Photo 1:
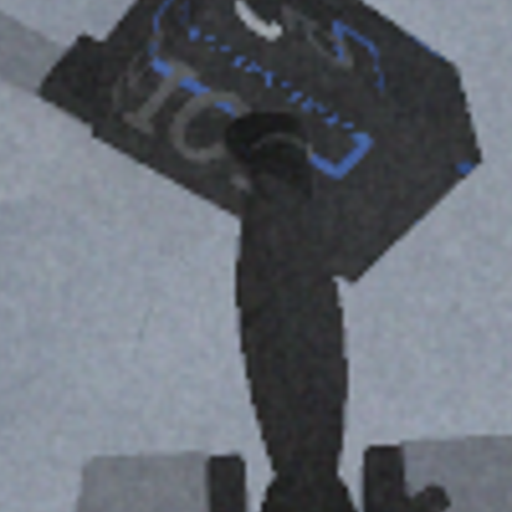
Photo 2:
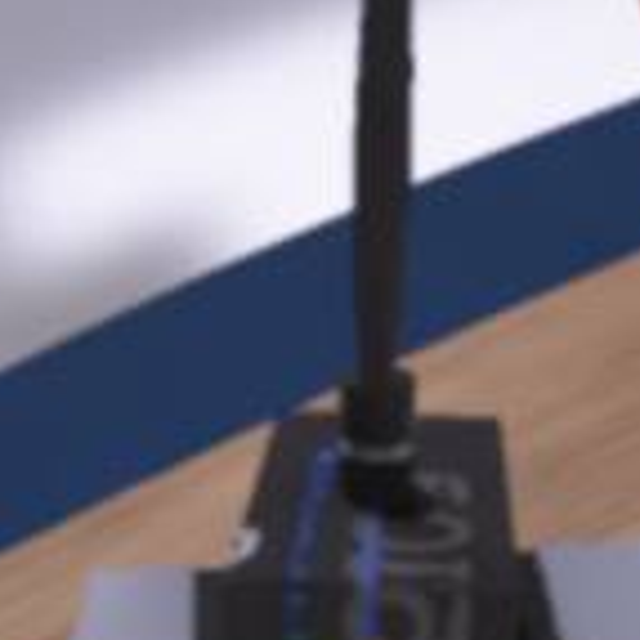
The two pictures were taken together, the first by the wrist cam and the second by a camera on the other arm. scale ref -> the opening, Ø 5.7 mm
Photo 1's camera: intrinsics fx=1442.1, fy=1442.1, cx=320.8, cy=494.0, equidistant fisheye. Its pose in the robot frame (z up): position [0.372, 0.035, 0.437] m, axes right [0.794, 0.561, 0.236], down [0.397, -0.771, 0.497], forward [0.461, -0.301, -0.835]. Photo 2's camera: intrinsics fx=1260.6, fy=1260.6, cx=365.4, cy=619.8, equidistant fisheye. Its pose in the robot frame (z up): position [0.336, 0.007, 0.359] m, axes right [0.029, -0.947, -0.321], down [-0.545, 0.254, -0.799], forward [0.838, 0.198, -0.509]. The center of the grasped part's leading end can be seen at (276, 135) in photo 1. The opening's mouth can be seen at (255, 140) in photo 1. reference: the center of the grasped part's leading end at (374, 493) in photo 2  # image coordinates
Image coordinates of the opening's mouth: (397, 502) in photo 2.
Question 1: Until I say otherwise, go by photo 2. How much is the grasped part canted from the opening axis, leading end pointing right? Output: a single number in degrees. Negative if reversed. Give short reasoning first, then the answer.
Leading end at (374, 493)
30 mm back along its center line: (386, 40)
If it were straight, that would be at (386, 40)
The difference has a component of 0.0 px left
At about 16.85 px/mm, that's 0.0 / 16.85 = 0.0 mm
Its back end leans asin(0.0 / 30) = 0° that way
Answer: 0
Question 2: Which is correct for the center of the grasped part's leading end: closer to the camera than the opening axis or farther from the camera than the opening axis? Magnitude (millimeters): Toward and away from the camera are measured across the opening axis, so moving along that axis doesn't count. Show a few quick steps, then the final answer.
Photo 2: leading end at (374, 493), opening at (397, 502)
Photo 1: leading end at (276, 135), opening at (255, 140)
Let g be the gap along the axis, d the offset away from photo 2's camera, and s the offset to the right in photo 2
s ≈ -1.5 mm
In photo 2 it looks 0.6 mm out along the axis: 0.91 g + 0.42 d = 0.6
In photo 1 it looks 1.7 mm across the axis (right is positive): 0.78 d - 0.63 s = 1.7
Solving: g = 0.2 mm, d = 1.0 mm
Answer: 1.0 mm farther
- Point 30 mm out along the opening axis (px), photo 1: (271, 387)
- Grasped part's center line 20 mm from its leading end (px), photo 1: (288, 287)
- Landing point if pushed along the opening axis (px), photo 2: (374, 495)
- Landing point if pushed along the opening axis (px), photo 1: (276, 134)
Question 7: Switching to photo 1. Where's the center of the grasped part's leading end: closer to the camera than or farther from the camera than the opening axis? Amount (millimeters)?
0.5 mm closer
